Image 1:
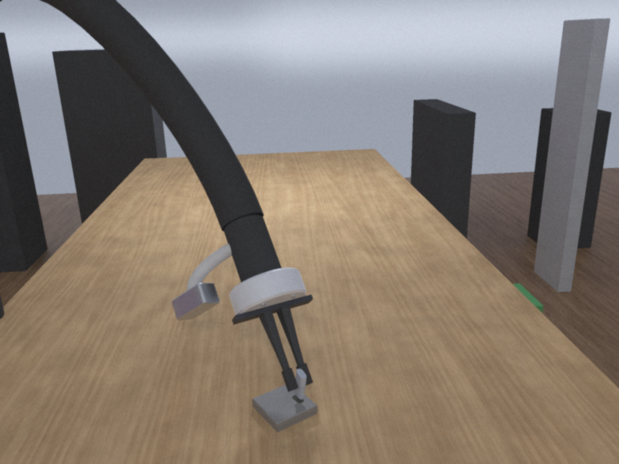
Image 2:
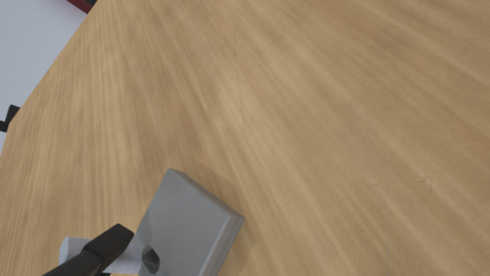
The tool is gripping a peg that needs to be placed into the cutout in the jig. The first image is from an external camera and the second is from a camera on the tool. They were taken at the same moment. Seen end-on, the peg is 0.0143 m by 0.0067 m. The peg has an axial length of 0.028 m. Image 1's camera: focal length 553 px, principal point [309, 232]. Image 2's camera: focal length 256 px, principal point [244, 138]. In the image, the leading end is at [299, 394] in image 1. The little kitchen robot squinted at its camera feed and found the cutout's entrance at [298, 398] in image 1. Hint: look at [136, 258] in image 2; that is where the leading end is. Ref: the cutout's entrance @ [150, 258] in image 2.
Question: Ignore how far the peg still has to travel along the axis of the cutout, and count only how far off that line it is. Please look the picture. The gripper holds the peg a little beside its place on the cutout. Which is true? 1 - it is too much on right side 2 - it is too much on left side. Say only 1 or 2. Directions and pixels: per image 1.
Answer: 1

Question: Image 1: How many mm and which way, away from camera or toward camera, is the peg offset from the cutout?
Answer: 1 mm toward the camera.

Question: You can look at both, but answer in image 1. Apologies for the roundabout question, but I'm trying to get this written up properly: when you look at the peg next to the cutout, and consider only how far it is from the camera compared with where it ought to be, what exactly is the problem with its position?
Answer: It's too close to the camera

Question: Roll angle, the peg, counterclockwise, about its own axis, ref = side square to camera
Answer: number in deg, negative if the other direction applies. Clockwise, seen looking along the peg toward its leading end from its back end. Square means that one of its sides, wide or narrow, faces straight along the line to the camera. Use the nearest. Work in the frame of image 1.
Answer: 32

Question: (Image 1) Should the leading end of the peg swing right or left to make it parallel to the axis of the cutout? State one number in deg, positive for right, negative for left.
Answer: 6

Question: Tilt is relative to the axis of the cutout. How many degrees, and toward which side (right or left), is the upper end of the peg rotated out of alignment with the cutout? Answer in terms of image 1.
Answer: 6° to the right

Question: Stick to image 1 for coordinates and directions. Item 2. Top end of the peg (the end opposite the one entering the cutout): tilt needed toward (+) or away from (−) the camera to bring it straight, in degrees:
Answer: -8°

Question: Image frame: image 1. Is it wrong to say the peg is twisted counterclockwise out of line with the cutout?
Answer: Yes

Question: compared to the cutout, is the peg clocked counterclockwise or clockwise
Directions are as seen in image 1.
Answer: clockwise
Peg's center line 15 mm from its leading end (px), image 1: [300, 383]
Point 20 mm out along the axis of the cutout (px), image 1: [297, 382]
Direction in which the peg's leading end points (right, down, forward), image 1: [-0.08, 0.88, 0.46]
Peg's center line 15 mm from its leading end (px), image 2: [100, 255]
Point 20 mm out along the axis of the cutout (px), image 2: [106, 259]
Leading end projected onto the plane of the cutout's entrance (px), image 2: [148, 258]
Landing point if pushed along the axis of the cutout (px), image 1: [299, 399]

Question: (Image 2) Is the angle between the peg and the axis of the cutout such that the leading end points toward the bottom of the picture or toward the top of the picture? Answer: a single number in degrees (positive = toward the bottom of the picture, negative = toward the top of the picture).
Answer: 5

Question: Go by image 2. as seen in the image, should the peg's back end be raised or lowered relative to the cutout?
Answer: it should be lowered.
